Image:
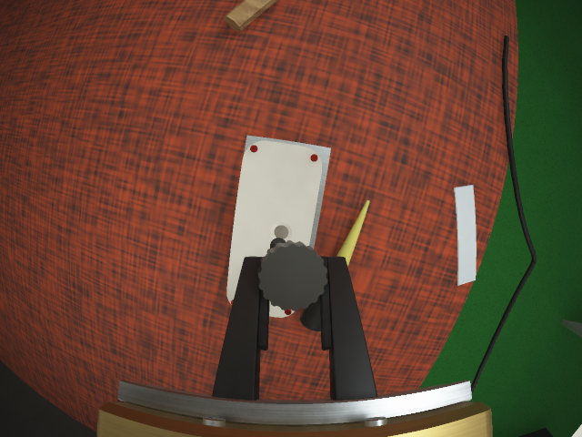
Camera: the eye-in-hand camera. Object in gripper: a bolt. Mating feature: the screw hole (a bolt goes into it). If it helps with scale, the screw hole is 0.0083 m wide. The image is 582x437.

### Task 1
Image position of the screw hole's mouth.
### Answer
[281, 232]
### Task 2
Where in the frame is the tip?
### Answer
[278, 245]
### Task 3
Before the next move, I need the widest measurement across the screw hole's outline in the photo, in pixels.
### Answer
15 px
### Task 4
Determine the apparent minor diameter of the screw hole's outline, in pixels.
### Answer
14 px
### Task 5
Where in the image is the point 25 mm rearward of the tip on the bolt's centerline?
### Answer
[283, 257]
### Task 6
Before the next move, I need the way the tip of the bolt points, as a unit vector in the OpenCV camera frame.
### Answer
[-0.14, -0.12, 0.98]
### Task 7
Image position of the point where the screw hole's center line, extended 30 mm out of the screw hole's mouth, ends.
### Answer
[277, 245]
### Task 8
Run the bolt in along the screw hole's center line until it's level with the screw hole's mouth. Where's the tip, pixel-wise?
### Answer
[281, 233]
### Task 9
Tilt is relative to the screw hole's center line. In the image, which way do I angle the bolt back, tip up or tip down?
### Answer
Tip up
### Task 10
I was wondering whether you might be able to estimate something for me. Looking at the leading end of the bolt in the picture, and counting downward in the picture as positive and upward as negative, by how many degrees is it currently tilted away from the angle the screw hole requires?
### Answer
+4°
